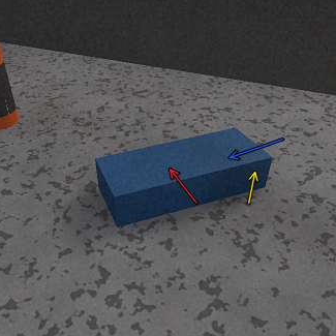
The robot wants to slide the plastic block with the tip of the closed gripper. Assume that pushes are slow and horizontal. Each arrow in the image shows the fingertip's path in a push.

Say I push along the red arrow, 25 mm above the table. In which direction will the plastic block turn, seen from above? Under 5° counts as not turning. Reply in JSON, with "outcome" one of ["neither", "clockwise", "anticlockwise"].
{"outcome": "clockwise"}
